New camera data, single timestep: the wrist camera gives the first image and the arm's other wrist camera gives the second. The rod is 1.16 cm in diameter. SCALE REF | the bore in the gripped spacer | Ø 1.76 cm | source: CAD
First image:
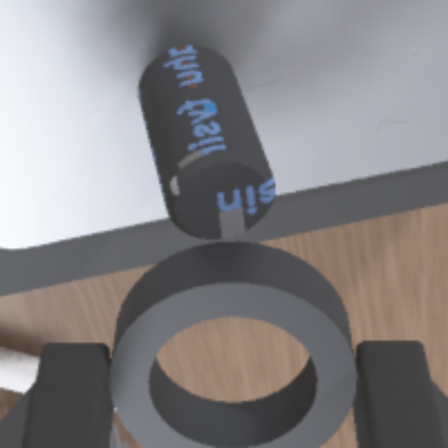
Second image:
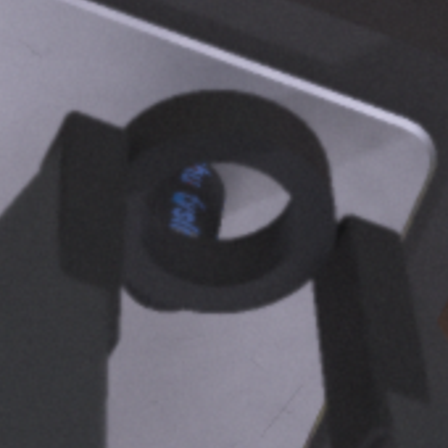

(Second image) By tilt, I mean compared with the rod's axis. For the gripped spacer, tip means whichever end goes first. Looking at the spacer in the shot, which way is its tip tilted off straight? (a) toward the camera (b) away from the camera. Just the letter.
a
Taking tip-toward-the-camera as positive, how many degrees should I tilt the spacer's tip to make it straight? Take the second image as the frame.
-11.9 degrees
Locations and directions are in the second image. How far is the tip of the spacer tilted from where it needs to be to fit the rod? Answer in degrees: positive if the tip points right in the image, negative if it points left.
-8.3°
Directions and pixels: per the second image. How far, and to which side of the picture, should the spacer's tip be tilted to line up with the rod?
8.3° to the right
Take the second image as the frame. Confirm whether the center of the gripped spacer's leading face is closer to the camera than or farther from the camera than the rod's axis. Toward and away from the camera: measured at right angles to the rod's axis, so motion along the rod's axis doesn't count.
Closer
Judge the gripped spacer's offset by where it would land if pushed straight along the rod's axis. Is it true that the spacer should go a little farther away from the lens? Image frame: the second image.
Yes
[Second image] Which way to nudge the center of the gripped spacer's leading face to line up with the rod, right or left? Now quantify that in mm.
3.8 mm left
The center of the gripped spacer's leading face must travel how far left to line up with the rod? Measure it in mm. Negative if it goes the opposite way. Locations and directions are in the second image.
+3.8
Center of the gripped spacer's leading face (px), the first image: (232, 340)
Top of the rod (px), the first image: (222, 201)
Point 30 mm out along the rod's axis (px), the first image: (290, 423)
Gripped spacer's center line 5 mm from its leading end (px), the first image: (232, 368)
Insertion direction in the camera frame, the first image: [-0.16, -0.67, 0.72]
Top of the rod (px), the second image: (163, 273)
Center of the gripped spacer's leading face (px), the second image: (216, 180)
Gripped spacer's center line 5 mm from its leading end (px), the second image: (217, 208)
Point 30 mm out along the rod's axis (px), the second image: (128, 421)
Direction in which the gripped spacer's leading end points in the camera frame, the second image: [0.05, -0.50, 0.86]
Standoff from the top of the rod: 4.2 mm
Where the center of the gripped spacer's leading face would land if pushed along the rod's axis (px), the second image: (219, 164)
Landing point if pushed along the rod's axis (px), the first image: (225, 313)
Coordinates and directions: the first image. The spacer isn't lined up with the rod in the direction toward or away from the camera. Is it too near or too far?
Too far
